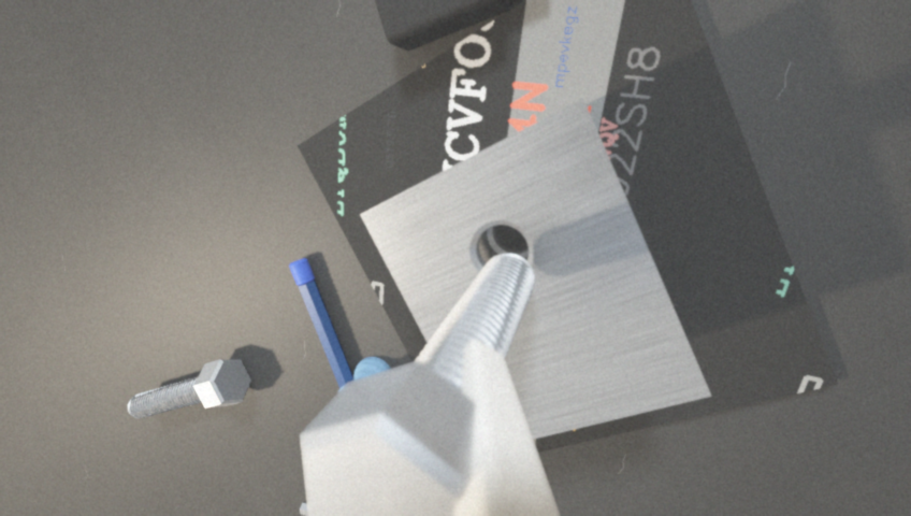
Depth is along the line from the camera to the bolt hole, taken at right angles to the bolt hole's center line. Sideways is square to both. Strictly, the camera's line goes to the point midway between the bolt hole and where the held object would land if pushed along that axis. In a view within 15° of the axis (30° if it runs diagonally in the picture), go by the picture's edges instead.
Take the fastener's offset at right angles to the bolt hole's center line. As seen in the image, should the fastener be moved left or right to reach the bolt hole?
Left
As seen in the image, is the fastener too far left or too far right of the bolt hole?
Too far right
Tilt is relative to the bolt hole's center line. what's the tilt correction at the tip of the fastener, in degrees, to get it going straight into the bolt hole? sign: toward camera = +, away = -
-3.6°
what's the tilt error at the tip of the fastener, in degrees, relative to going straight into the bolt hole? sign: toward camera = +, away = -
+3.6°
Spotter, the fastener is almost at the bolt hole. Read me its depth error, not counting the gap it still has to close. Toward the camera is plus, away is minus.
-1.9 mm
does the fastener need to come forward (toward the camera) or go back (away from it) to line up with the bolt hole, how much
forward, 1.9 mm
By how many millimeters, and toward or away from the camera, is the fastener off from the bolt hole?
1.9 mm away from the camera.
